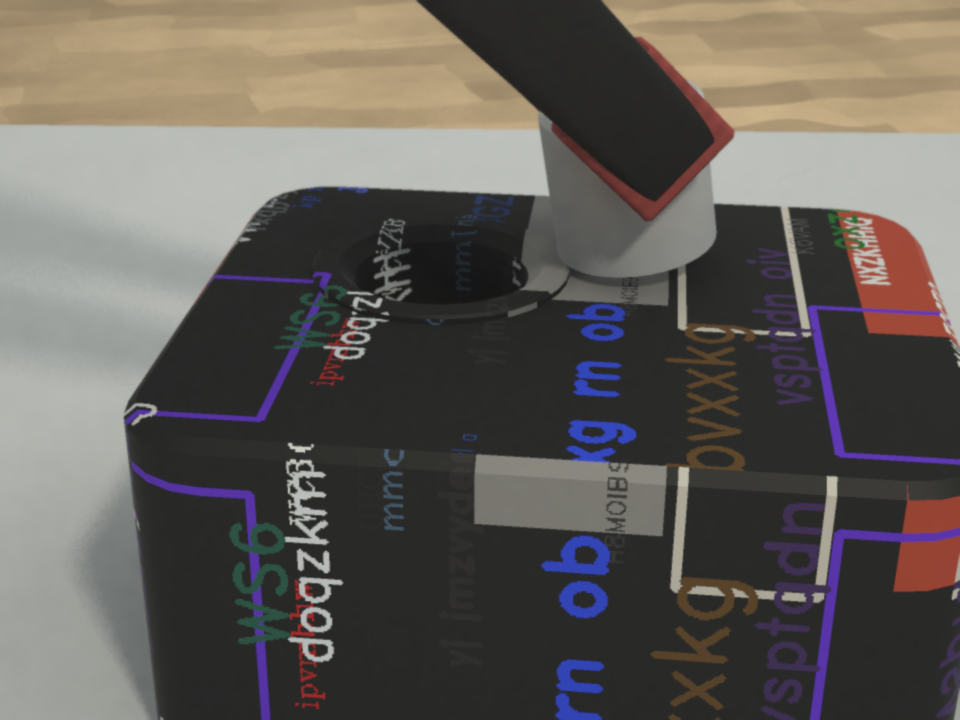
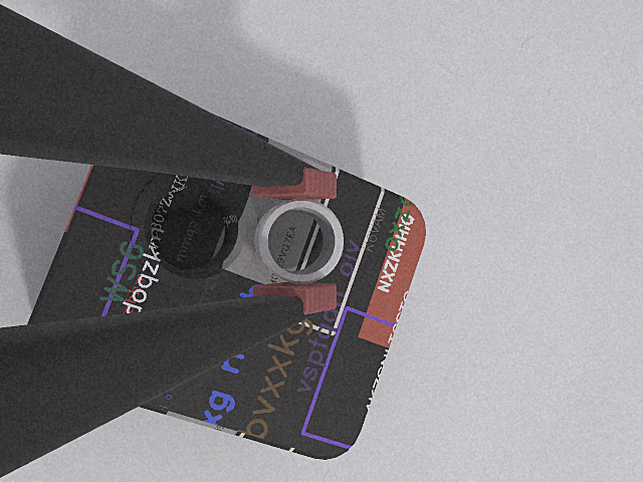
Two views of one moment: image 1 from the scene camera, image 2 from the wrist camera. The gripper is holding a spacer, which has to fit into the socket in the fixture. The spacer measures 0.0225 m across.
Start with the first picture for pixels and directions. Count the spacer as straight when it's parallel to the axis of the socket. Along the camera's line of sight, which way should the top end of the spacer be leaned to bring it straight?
Away from the camera
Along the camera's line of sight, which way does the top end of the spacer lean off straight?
Toward the camera
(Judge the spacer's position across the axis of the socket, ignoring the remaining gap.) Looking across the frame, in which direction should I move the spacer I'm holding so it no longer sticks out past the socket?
To the left.
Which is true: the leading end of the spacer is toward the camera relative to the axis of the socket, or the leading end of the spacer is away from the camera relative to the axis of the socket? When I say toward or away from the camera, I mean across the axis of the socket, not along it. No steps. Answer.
away
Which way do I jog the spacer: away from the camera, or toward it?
toward
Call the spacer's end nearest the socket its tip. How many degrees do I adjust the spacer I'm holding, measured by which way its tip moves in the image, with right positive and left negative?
-9°
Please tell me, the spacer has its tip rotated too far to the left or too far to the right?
Too far to the right.
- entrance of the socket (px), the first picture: (441, 261)
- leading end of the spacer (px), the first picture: (636, 240)
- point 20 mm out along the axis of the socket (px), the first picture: (440, 124)
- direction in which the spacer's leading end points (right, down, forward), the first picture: [0.16, 0.86, 0.49]
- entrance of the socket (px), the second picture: (196, 228)
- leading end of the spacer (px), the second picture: (292, 240)
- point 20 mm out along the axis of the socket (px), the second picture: (208, 226)
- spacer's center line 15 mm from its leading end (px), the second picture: (299, 240)
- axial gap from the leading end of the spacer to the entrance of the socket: 2 mm
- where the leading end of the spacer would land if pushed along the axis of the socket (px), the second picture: (291, 240)
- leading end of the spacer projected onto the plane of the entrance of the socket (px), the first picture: (635, 253)
